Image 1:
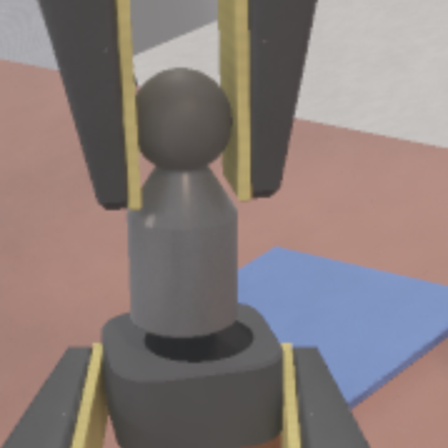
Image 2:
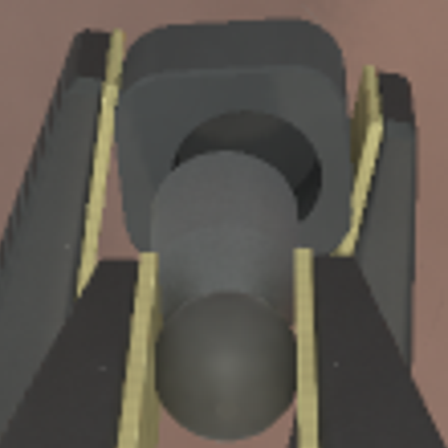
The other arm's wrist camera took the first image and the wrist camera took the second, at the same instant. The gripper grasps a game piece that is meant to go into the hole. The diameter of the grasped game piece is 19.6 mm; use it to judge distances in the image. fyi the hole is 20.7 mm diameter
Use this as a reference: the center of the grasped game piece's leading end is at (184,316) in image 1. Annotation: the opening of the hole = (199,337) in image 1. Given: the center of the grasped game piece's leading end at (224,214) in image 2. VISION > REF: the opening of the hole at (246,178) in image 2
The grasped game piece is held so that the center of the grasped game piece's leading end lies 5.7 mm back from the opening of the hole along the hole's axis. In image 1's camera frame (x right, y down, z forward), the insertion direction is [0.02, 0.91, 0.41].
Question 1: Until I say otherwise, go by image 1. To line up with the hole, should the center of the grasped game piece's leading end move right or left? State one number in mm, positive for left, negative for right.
-2.6

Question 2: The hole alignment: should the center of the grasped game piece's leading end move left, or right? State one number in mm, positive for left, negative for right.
-2.6

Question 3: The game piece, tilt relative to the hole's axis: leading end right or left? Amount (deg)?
Left, 2 degrees

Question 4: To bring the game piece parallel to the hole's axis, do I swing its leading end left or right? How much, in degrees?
Right, 2 degrees

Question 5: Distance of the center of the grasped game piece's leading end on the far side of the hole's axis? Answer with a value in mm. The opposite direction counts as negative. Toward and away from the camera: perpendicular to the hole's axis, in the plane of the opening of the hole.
-2.7
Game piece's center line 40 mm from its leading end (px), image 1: (180,98)
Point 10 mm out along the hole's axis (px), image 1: (197,288)
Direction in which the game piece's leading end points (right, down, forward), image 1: [-0.01, 0.91, 0.41]
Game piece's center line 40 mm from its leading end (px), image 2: (226,384)
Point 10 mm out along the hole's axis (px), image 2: (245,214)
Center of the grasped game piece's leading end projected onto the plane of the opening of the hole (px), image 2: (225,193)
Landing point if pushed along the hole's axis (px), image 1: (185,344)
